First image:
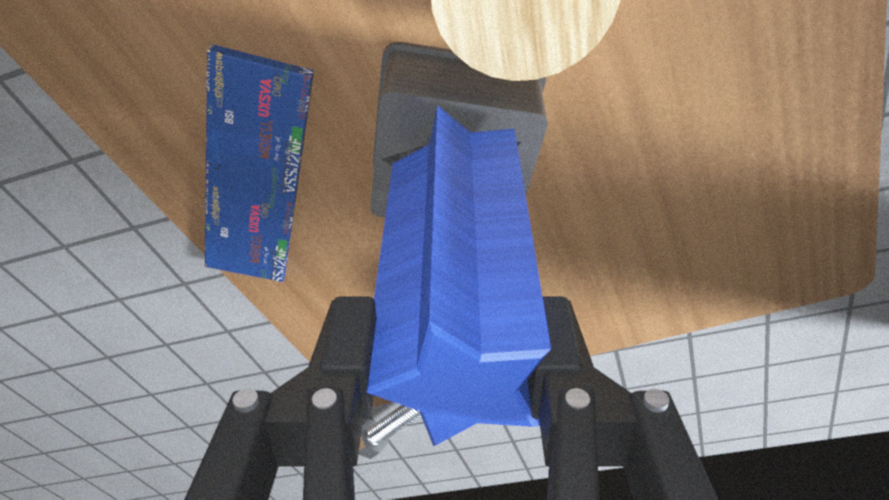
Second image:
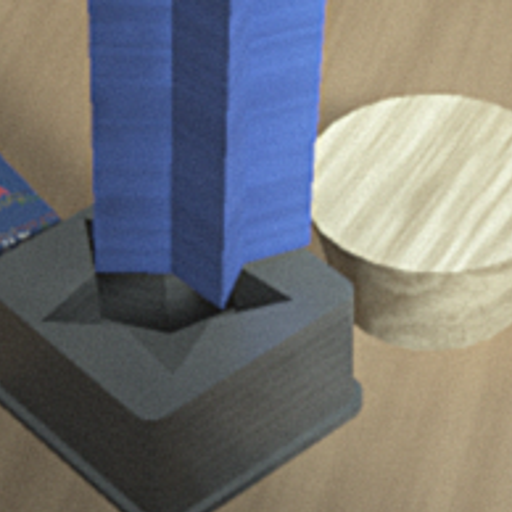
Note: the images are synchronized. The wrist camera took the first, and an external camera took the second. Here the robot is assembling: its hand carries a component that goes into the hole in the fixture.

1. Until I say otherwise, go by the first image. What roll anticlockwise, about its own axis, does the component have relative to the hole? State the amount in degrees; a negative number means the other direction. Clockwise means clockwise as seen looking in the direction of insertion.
9
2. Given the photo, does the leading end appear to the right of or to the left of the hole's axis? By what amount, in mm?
1.6 mm right
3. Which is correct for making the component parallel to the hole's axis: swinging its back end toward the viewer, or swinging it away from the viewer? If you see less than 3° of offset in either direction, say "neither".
away
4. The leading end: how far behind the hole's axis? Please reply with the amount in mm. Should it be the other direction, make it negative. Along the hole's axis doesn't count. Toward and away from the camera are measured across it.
-7.5
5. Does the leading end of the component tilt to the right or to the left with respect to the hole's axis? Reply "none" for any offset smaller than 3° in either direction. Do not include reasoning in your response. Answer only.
none
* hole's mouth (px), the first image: (453, 169)
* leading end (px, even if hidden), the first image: (458, 161)
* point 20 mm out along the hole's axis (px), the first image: (453, 206)
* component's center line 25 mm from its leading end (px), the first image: (459, 204)
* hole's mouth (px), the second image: (164, 282)
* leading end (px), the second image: (195, 241)
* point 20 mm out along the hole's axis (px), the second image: (157, 200)
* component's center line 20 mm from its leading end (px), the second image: (196, 153)
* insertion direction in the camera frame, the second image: [0.02, 0.61, 0.79]
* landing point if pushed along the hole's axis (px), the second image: (197, 264)
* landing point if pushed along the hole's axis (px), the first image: (458, 151)
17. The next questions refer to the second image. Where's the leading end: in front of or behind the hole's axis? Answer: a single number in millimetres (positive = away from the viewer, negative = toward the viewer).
4.1
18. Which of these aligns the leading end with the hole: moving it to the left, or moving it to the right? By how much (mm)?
6.4 mm left
